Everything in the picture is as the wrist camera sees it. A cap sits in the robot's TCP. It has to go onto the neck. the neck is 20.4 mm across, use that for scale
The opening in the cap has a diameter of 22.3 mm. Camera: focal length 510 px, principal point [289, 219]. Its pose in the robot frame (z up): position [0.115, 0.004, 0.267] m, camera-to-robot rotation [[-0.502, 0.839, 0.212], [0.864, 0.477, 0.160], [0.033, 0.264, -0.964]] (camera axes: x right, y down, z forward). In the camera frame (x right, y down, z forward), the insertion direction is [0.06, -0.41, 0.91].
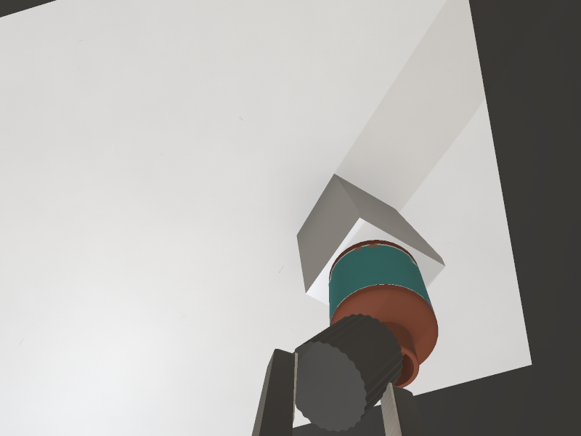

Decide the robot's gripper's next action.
Tilt the cap's rear end 27° right and 20° away from the camera, pivoting on its leading end. Move the cap 8 mm right and 14 mm away from the camera. Then push it straight on.
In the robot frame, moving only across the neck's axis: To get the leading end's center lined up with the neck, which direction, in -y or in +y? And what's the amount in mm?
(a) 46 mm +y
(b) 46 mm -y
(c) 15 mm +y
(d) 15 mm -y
c
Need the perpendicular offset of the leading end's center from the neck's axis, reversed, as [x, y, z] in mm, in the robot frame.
[5.6, 15.0, -1.0]
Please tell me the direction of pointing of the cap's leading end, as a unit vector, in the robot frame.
[-0.22, 0.54, -0.81]
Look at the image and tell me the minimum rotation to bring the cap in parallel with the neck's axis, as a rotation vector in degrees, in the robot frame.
[-32, -4, 6]
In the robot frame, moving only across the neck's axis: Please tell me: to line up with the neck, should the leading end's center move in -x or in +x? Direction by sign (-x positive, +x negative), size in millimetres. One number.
-6
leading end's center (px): [364, 353]
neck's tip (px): [389, 368]
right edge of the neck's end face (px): [418, 365]
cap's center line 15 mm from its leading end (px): [343, 370]
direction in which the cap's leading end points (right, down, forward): [0.55, -0.14, 0.82]
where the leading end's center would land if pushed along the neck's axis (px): [363, 338]
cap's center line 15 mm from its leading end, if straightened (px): [368, 385]
